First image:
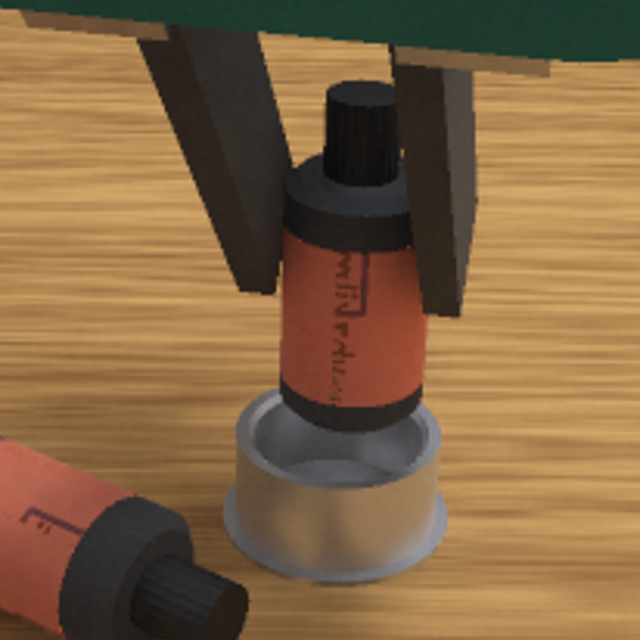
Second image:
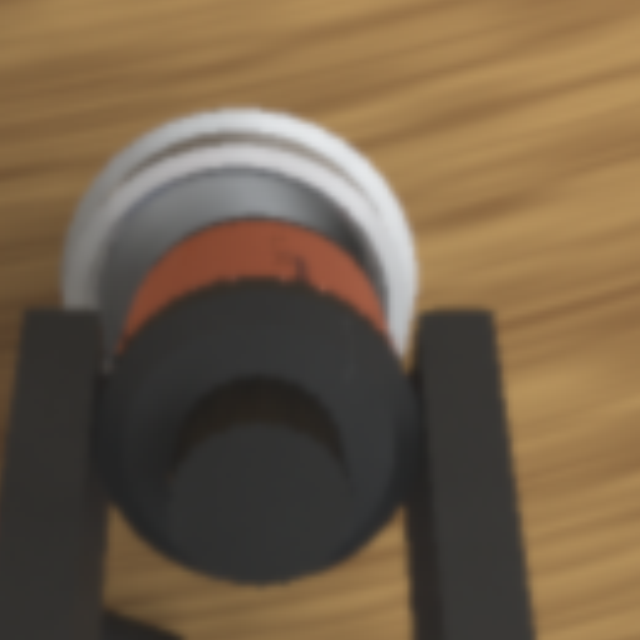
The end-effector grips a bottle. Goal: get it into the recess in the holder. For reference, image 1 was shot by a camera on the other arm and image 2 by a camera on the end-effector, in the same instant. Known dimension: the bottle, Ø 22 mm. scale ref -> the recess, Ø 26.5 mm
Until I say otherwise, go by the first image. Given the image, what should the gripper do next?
Shift the bottle 2 mm left. Then guide it straight in.
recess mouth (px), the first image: [338, 430]
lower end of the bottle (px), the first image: [350, 401]
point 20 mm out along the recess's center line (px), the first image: [342, 317]
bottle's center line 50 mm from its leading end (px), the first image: [364, 95]
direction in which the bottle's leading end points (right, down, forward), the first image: [-0.04, 0.90, 0.44]
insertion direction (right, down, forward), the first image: [-0.04, 0.90, 0.44]
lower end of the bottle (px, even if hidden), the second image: [255, 327]
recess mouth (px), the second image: [236, 311]
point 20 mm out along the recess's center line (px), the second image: [234, 361]
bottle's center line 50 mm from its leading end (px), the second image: [260, 504]
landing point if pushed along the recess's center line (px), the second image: [255, 314]
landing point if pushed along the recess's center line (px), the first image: [349, 432]
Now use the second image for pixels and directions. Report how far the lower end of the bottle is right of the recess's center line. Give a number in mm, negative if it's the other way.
2
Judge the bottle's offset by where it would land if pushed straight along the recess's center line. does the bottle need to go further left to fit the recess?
yes
